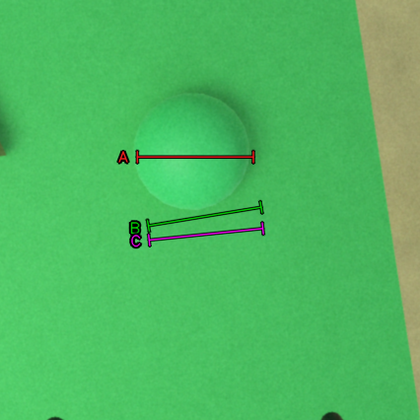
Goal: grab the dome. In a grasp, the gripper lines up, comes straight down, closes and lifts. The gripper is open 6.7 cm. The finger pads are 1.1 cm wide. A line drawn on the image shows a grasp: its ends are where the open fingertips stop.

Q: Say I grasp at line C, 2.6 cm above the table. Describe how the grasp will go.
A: The fingers miss it, and close on air.
